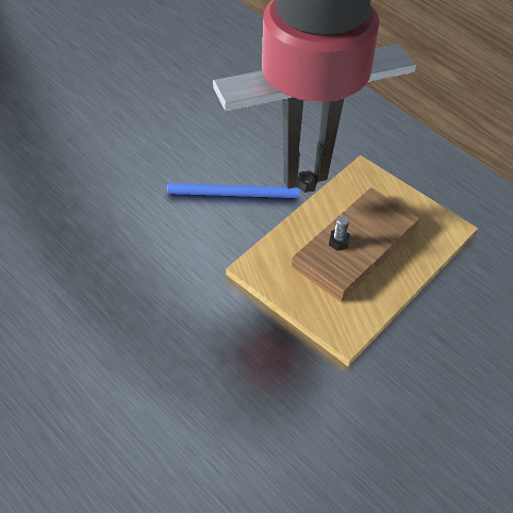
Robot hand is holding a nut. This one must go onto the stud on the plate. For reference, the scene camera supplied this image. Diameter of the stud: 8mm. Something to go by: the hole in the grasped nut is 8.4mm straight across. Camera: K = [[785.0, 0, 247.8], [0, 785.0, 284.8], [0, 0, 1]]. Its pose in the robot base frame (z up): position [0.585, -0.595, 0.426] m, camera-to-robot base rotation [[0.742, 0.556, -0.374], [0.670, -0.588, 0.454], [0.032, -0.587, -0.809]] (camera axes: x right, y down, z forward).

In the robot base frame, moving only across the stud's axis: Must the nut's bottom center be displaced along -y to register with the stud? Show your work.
Move right ≈ 27.5 mm, along [0.85, 0.53, 0.00]
Move to the far side ≈ -20.4 mm, along [-0.53, 0.85, 0.00]
y: 27.5 × 0.53 + -20.4 × 0.85 = -2.8 mm
So: Yes
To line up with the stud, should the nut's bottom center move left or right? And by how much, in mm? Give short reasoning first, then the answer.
Bottom at (306, 185), stud at (343, 219)
Gap along the axis ≈ 4.9 mm
Pushed straight on, it lands at (305, 190)
Its miss has a component of 42.0 px left
Scale that way ≈ 1.53 px/mm
Offset = 42.0 / 1.53 = 27.5 mm
So: 27.5 mm right
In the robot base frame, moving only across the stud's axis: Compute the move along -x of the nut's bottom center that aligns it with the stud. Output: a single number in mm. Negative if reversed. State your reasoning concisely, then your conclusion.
Move right ≈ 27.5 mm, along [0.85, 0.53, 0.00]
Move to the far side ≈ -20.4 mm, along [-0.53, 0.85, 0.00]
x: 27.5 × 0.85 + -20.4 × -0.53 = 34.2 mm
So: -34.2
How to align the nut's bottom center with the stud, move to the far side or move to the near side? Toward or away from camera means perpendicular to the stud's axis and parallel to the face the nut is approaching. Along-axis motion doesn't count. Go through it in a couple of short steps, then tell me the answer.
Bottom at (306, 185), stud at (343, 219)
Gap along the axis ≈ 4.9 mm
Pushed straight on, it lands at (305, 190)
Its miss has a component of 23.2 px to the far side
Scale that way ≈ 1.13 px/mm
Offset = 23.2 / 1.13 = 20.5 mm
So: Near side
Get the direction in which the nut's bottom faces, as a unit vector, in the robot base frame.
[-0.03, -0.11, -0.99]
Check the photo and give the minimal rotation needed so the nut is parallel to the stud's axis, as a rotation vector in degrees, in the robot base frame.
[6, -2, 0]
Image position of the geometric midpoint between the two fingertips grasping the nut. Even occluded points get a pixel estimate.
(305, 182)
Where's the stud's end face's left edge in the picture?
(337, 219)
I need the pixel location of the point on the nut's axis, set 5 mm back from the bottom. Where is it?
(307, 179)
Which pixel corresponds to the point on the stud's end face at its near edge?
(342, 224)
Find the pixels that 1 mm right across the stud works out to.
1.6
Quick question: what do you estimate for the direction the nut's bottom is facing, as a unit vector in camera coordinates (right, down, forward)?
[-0.13, 0.63, 0.77]
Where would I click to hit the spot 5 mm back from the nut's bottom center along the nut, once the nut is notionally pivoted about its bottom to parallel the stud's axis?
(306, 180)
